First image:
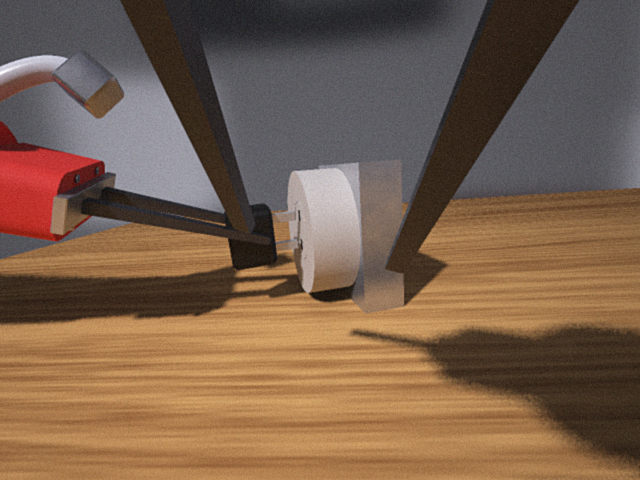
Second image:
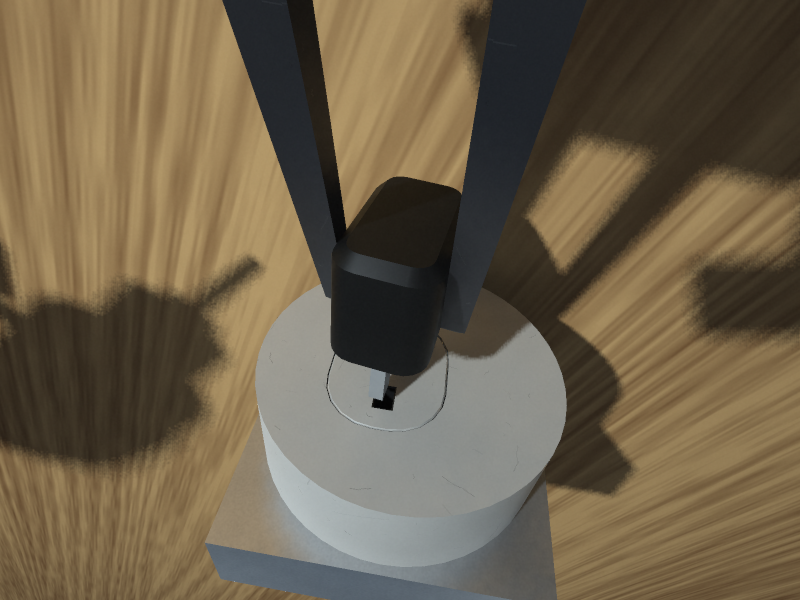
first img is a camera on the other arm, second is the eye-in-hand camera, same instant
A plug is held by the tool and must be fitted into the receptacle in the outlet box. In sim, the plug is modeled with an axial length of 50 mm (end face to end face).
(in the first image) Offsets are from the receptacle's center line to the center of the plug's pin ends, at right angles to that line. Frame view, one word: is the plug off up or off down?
up
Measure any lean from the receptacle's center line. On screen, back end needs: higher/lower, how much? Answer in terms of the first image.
Higher, 2°
